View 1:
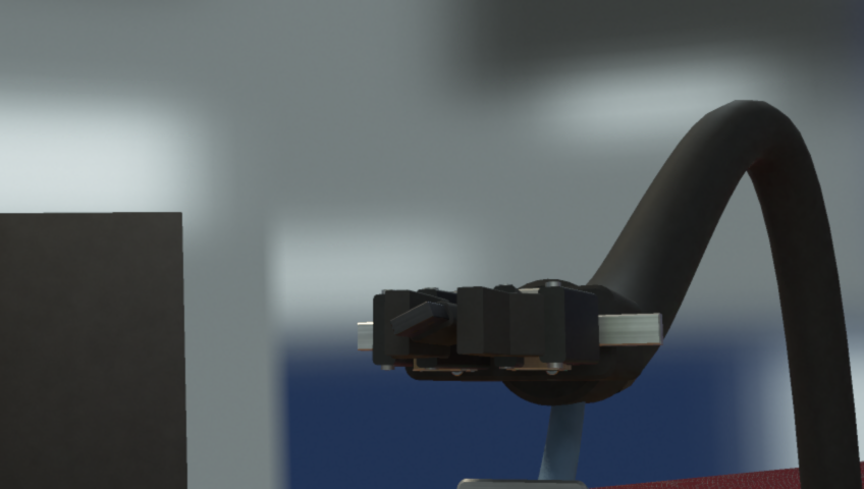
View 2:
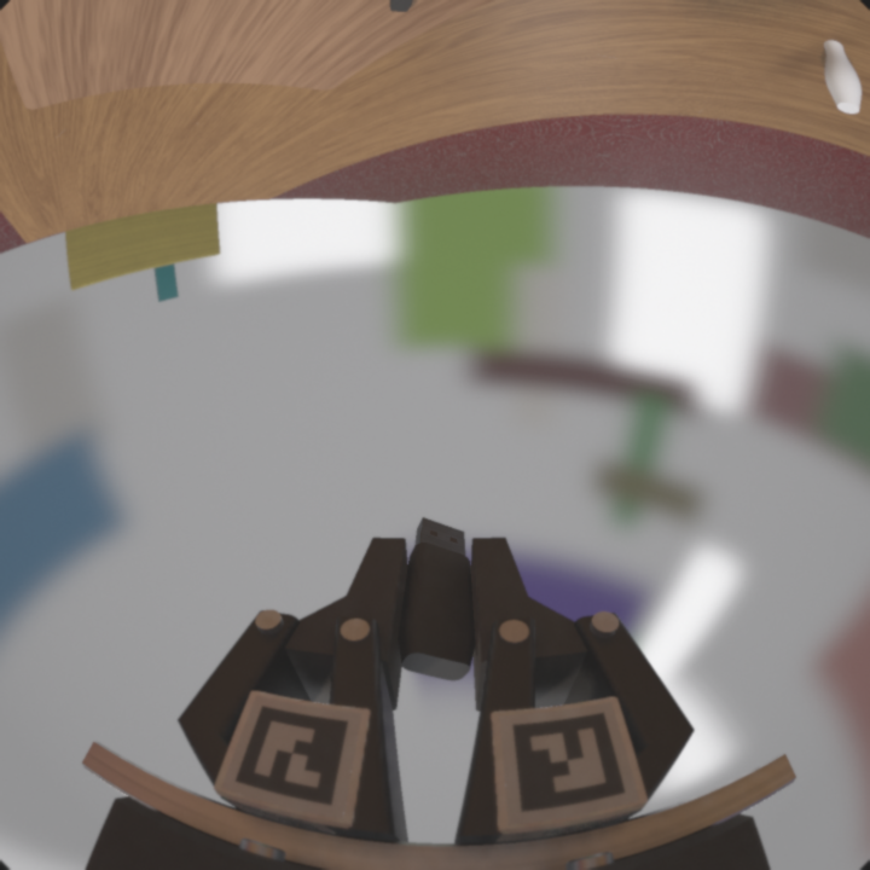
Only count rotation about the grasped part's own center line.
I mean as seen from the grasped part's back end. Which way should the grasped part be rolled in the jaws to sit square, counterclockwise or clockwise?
counterclockwise
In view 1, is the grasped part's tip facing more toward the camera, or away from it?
toward
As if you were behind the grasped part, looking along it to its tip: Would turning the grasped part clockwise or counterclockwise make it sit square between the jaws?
counterclockwise
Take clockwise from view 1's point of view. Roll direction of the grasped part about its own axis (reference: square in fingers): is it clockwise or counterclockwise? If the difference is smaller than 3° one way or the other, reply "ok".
counterclockwise
